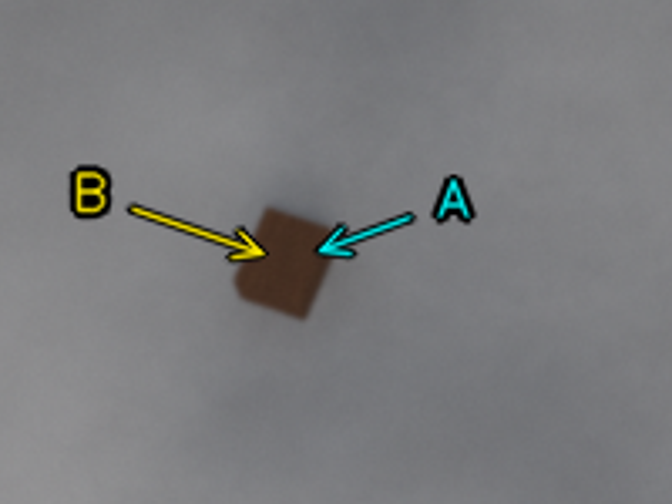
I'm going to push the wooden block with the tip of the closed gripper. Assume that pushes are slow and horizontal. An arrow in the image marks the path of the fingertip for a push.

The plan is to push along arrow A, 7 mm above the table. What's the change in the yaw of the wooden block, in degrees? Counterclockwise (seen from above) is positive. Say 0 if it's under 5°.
16
